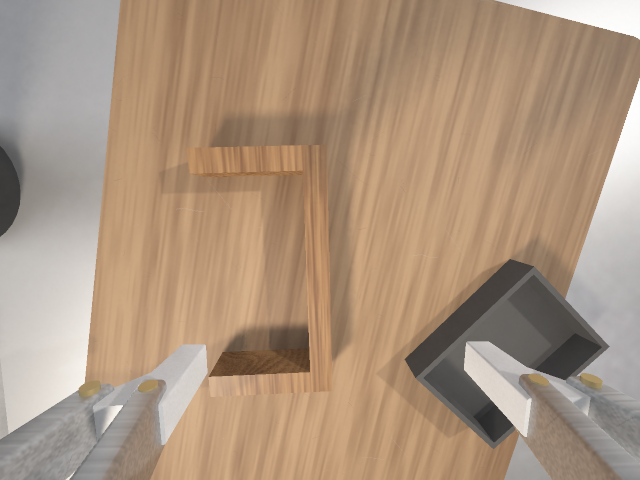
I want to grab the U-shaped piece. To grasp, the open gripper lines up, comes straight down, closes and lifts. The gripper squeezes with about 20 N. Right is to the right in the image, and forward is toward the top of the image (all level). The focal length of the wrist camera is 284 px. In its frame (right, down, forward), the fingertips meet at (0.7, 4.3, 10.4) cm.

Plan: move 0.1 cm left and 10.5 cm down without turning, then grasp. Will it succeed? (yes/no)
yes

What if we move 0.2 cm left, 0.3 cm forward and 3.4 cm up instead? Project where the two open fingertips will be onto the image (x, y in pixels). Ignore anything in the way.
(147, 429) and (532, 421)

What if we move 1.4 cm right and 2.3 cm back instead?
(248, 414) and (496, 410)
